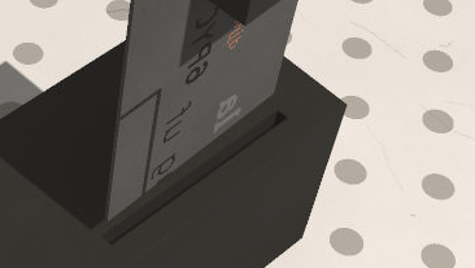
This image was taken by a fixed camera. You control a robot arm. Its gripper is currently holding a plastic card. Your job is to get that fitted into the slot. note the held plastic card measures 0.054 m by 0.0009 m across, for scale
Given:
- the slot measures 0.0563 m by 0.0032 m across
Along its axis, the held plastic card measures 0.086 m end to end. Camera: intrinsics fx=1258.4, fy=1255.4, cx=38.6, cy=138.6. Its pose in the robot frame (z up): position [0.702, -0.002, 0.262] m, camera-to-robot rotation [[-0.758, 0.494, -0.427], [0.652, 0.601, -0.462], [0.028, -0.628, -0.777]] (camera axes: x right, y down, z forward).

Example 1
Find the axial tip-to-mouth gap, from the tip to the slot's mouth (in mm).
7.1 mm
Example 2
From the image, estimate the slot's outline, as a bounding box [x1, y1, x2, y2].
[101, 109, 287, 245]
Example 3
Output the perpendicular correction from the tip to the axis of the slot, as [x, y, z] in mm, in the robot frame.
[-1.5, 1.5, 0.0]
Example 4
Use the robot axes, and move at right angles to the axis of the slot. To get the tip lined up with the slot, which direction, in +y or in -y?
+y
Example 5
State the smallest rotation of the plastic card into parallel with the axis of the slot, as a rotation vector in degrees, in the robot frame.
[0, 0, 0]
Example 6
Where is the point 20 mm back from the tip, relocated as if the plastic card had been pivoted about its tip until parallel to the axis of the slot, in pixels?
[204, 94]
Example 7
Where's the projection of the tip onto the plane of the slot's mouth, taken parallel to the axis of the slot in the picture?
[188, 173]
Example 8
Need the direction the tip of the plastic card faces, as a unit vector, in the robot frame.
[0.00, 0.00, -1.00]
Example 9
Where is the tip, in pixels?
[192, 154]
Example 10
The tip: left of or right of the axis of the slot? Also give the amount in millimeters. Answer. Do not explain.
Left, 2.1 mm
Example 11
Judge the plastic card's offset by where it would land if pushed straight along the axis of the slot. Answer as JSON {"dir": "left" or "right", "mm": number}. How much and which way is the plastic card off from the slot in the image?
{"dir": "left", "mm": 2.1}
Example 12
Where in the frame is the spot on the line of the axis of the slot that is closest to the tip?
[202, 155]
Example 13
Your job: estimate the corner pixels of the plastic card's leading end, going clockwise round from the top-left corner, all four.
[108, 216], [266, 94], [269, 97], [111, 218]
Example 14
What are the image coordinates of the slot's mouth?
[198, 174]
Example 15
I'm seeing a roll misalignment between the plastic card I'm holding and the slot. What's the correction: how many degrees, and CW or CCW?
2° CW
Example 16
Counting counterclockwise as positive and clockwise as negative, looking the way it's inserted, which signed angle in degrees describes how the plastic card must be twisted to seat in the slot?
-2°
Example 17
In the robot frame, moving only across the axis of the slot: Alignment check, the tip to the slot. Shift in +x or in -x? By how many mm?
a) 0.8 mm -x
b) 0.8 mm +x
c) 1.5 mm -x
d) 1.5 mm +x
c
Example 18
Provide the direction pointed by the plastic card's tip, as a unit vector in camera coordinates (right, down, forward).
[-0.03, 0.63, 0.78]
